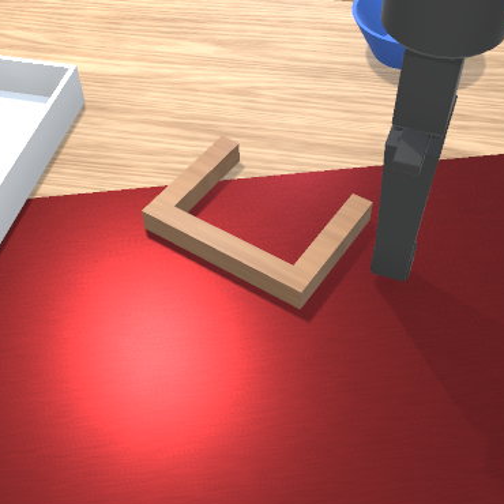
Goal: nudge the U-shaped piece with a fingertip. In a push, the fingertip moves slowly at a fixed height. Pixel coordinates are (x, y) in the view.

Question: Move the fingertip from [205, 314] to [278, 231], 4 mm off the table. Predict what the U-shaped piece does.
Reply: It slides, and turns counterclockwise by about 25° (seen from above).
